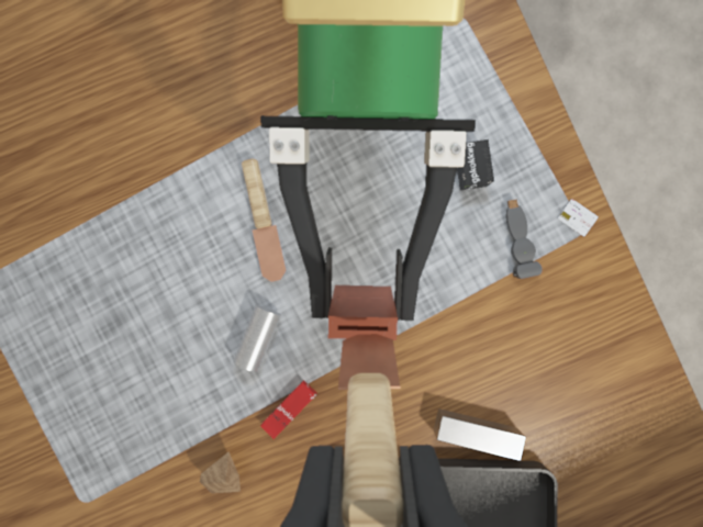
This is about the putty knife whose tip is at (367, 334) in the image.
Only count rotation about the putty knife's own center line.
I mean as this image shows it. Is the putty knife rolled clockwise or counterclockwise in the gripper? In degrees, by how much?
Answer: 0°
